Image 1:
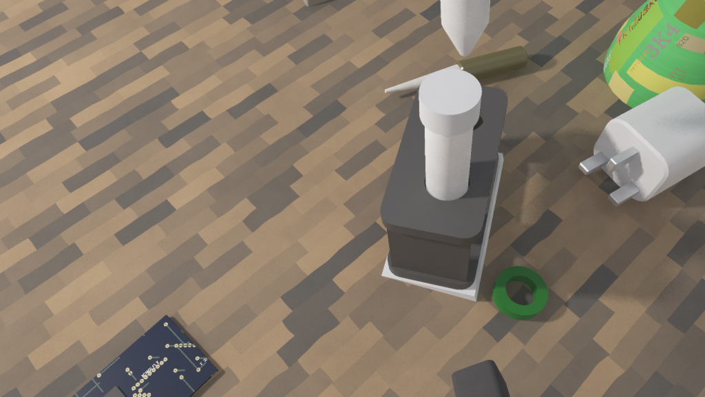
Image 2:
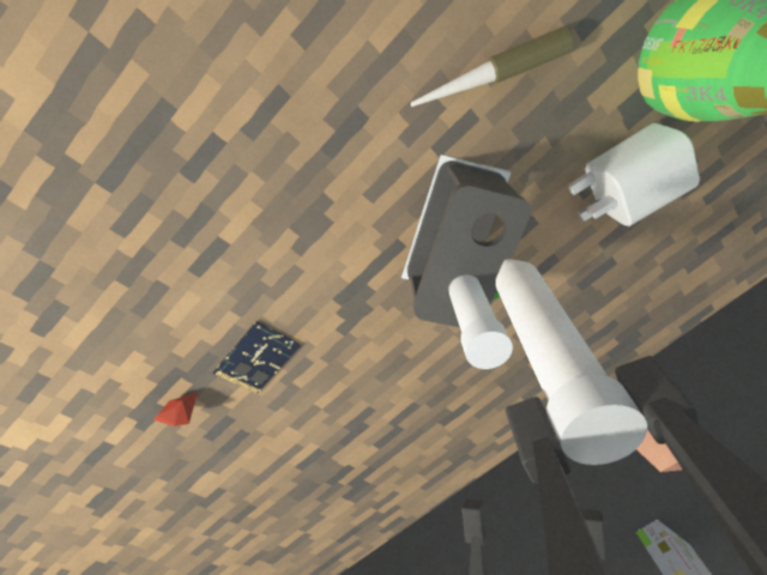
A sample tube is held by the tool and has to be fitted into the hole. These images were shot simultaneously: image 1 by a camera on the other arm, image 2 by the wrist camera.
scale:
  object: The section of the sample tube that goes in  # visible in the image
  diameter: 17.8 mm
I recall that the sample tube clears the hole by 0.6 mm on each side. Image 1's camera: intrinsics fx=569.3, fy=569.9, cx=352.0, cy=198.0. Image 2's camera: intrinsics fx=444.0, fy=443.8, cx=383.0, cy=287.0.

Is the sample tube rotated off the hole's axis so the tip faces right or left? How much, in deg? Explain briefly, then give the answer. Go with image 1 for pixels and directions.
Tip at [465, 52]
20 mm back along its center line: [465, 11]
If it were straight, that would be at [467, 11]
The difference has a component of 2.4 px left
At about 2.74 px/mm, that's 2.4 / 2.74 = 0.9 mm
Its rear end leans asin(0.9 / 20) = 3° that way, so its tip points right
So: 3° right
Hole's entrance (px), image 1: [463, 115]
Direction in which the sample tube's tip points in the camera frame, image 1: [0.16, 0.55, 0.82]
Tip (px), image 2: [508, 263]
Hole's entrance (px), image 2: [489, 230]
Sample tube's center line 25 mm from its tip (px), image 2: [523, 291]
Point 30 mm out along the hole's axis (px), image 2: [505, 255]
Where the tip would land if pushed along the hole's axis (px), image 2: [487, 230]
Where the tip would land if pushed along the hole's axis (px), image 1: [461, 115]

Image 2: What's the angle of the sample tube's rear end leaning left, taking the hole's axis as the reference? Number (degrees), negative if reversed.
2
